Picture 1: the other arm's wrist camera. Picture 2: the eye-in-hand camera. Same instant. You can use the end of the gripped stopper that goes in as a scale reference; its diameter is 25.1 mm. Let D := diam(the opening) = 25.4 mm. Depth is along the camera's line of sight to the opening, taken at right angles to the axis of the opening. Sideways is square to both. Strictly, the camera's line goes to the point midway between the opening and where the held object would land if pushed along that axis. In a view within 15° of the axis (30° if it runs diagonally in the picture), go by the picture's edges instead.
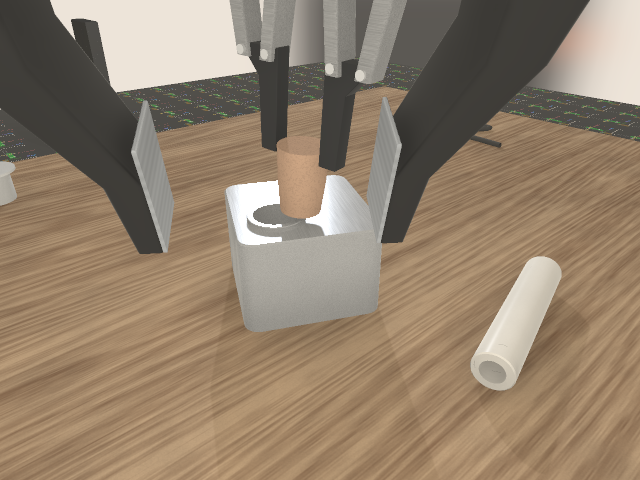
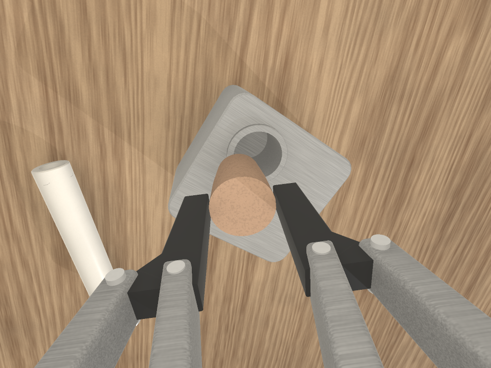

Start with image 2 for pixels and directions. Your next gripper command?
Swing the gripped stopper's back end 4° right, pivoting on its leading end. Move the gripped stopper 13.0 mm right and 3.1 mm closer to the camera. Then guide it straight in.
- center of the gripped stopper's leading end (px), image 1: (300, 208)
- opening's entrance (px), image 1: (276, 213)
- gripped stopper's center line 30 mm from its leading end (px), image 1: (303, 155)
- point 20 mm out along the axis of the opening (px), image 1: (274, 179)
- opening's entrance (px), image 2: (258, 155)
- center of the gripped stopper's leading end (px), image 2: (238, 173)
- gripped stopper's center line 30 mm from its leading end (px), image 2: (241, 201)
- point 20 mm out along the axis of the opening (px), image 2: (266, 169)
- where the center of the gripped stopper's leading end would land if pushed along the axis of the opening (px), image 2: (237, 171)
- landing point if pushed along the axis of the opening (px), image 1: (300, 214)
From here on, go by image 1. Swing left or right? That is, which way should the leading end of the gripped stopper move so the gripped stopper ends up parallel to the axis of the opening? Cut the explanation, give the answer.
right
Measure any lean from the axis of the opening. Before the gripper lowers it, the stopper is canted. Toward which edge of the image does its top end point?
Right
